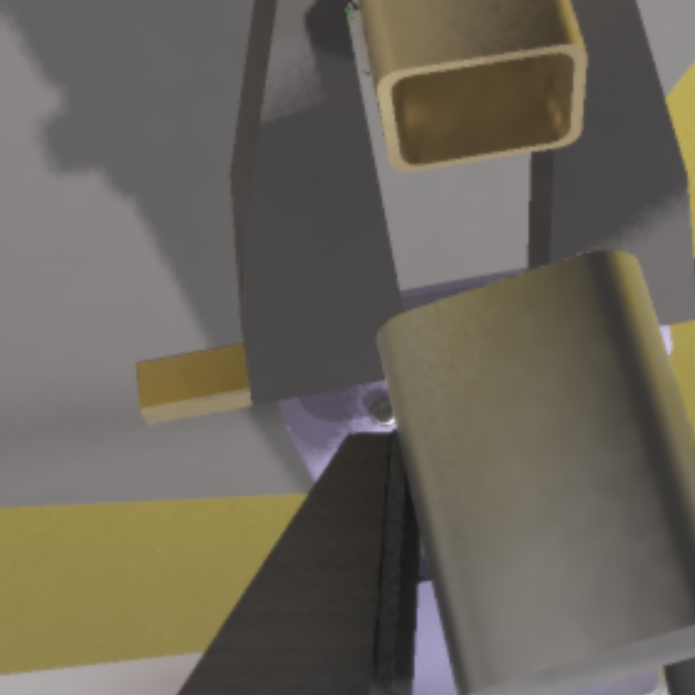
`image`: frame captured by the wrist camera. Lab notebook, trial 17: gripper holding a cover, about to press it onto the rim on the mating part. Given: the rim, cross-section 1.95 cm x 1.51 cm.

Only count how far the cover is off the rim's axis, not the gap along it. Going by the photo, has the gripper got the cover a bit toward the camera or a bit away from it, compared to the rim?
A bit away from the camera, 7.6 mm.

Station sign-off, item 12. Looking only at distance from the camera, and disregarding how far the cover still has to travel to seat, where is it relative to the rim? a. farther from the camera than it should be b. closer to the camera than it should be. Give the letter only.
a

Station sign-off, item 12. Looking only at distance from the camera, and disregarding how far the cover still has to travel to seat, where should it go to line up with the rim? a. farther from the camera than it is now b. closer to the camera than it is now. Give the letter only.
b

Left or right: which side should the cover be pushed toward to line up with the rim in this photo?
right

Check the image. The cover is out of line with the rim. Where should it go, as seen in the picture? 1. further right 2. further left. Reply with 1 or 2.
1

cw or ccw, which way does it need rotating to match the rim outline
cw

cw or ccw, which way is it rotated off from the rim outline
ccw

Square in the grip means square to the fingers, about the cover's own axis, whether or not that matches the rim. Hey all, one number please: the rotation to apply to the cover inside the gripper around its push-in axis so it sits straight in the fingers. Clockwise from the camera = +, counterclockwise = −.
9°

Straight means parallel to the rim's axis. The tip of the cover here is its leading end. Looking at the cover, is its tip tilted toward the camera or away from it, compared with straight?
toward
